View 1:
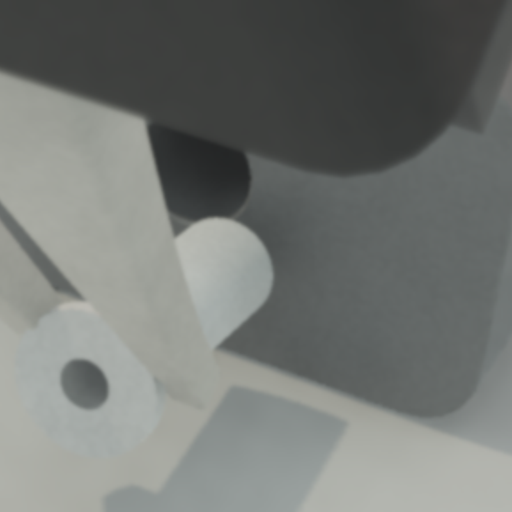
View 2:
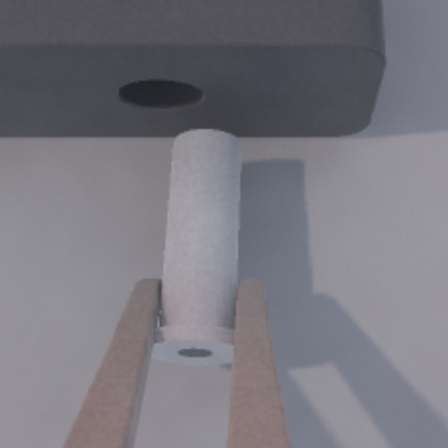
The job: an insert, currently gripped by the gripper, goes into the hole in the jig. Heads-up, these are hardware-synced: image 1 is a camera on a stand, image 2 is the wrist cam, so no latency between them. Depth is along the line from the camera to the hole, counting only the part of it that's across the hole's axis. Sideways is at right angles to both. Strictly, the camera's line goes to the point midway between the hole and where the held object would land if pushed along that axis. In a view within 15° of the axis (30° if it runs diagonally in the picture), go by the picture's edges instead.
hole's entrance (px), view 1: (192, 169)
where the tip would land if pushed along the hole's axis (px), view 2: (208, 111)

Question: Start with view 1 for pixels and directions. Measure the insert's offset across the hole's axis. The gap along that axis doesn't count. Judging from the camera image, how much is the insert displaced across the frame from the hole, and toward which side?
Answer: 9 mm toward the right

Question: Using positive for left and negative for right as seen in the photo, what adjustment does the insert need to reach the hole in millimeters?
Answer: +9 mm

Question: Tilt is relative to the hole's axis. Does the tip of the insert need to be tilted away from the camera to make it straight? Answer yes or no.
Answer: no
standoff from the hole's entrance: 5 mm
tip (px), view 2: (207, 144)
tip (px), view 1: (223, 267)
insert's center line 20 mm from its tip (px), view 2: (200, 269)
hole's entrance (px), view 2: (161, 96)
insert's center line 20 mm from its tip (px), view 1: (139, 338)
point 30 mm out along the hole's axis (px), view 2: (149, 297)

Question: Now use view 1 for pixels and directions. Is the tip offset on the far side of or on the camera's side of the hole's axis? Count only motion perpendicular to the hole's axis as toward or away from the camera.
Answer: far side

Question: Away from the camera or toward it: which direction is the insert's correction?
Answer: Toward the camera.
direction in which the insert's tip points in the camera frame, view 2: [0.01, -0.82, 0.57]
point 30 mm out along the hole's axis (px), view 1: (59, 299)
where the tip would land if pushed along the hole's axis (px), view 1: (245, 244)
